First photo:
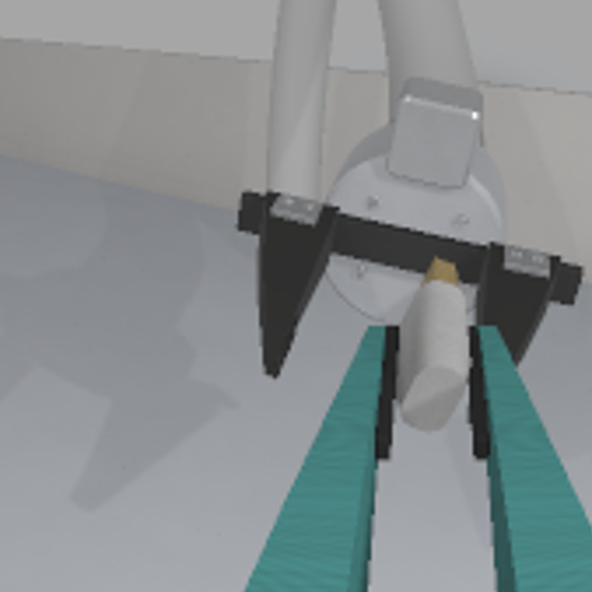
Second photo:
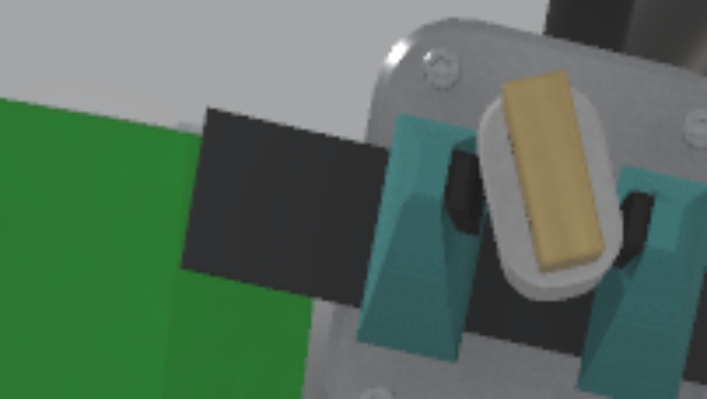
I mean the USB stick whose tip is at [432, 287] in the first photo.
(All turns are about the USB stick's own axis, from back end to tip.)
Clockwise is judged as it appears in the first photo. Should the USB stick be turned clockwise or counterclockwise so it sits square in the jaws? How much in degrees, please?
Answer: Counterclockwise, 25°
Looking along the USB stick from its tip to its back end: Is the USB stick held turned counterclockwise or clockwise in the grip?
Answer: Counterclockwise
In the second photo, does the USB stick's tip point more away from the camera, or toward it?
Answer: Toward
